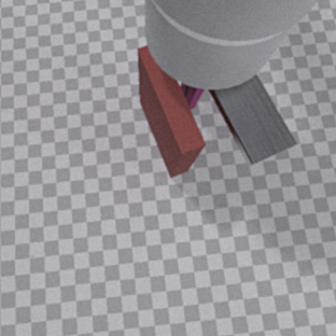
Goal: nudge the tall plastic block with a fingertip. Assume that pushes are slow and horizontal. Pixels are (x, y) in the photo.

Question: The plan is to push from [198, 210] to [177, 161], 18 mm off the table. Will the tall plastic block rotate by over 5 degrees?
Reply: No

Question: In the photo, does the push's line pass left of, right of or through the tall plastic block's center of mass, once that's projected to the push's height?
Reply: Through it

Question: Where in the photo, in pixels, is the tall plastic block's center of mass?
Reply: [165, 119]

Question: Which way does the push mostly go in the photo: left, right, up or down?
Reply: up
